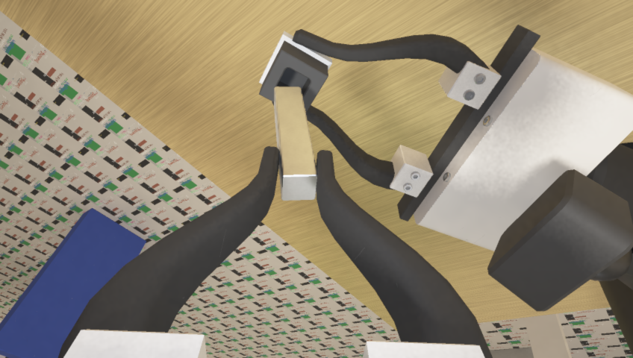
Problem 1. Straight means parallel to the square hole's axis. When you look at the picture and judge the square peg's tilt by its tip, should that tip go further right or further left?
The tip should go further right.
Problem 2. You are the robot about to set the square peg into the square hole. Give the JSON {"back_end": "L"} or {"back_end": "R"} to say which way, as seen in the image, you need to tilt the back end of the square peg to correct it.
{"back_end": "L"}
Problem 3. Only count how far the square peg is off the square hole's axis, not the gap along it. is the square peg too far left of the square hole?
yes
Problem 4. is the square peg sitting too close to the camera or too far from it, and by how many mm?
too far from the camera, 1 mm
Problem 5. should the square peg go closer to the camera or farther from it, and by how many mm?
closer to the camera, 1 mm
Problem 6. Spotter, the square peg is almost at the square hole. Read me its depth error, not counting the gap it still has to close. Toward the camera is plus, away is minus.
-1 mm
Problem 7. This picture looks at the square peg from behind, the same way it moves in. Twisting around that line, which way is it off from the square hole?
Counterclockwise.
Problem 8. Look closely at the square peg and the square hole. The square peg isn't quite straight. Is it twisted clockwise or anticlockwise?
anticlockwise
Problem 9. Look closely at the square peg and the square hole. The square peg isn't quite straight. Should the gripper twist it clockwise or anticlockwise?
clockwise
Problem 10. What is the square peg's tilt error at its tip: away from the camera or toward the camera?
The tip is off by 6° toward the camera.
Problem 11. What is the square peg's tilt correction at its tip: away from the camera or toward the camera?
The tip needs 6° away from the camera.
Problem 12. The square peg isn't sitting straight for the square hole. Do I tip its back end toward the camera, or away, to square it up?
Toward
